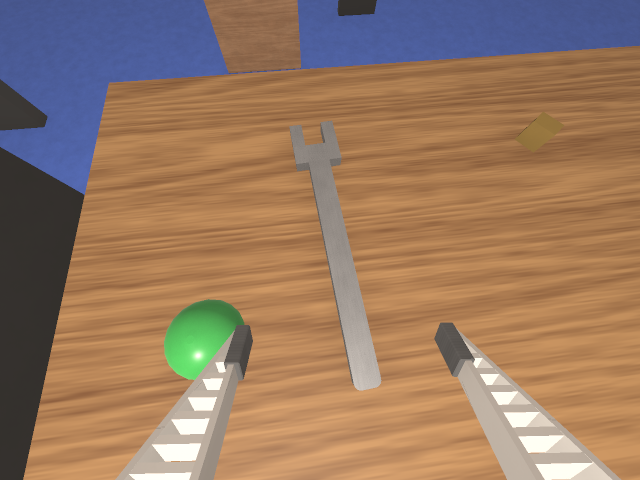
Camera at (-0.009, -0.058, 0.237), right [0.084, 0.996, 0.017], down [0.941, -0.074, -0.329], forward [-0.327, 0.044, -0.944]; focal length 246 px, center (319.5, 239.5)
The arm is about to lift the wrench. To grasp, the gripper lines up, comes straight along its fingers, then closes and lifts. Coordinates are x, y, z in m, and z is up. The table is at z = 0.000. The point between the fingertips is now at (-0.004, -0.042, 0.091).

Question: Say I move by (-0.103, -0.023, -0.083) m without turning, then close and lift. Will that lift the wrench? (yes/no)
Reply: yes

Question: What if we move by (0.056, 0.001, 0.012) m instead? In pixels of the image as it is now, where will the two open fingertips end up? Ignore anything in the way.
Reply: (245, 473) and (481, 467)

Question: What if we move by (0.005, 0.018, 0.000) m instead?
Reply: (284, 340) and (470, 337)

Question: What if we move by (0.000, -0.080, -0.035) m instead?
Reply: (145, 342) and (298, 340)
